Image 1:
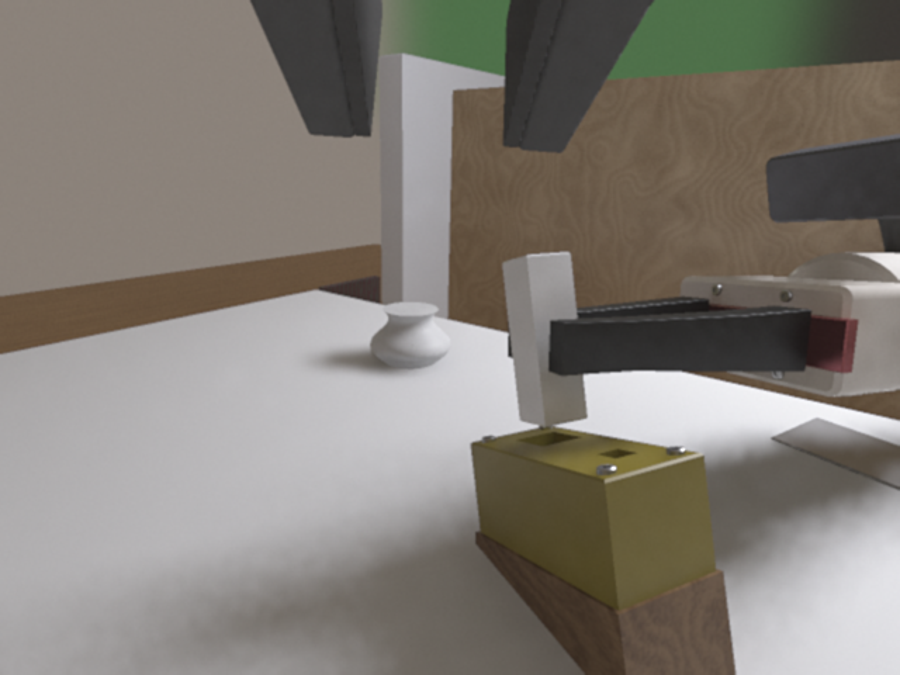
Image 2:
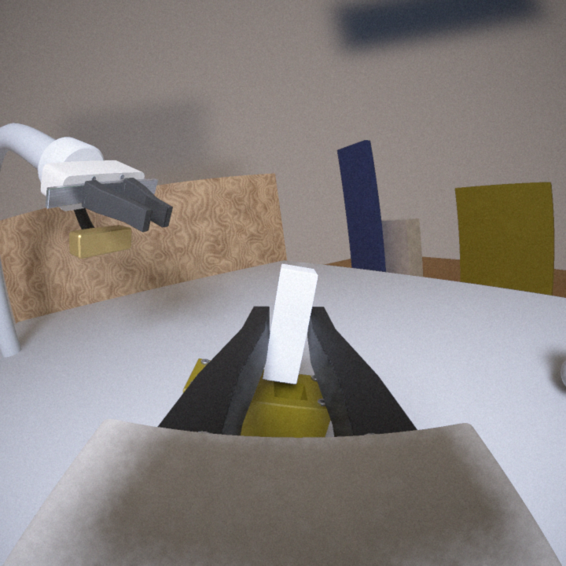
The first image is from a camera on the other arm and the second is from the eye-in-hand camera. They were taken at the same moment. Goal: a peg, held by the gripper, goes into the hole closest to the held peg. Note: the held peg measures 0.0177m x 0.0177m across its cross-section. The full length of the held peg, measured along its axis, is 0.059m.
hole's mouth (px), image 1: [548, 438]
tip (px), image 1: [553, 420]
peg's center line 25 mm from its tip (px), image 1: [545, 351]
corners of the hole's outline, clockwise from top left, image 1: [514, 440], [553, 431], [583, 437], [542, 446]
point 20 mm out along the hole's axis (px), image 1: [542, 386]
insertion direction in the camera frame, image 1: [0.12, 0.99, 0.02]
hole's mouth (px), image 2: [290, 390]
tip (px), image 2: [279, 374]
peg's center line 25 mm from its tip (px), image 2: [287, 333]
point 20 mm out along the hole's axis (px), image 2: [296, 358]
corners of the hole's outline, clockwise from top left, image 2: [273, 380], [304, 383], [307, 400], [274, 396]
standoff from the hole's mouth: 8 mm
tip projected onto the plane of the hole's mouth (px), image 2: [277, 386]
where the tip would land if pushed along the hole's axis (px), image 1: [555, 442]

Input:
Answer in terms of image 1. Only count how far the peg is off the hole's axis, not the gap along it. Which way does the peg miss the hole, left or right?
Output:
right

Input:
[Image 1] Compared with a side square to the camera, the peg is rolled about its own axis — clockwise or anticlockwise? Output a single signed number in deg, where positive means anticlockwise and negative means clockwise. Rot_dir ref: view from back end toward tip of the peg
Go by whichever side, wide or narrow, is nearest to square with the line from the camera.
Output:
32

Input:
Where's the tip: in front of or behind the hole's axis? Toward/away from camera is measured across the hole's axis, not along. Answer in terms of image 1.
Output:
in front

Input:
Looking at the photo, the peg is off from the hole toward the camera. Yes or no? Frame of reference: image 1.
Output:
Yes
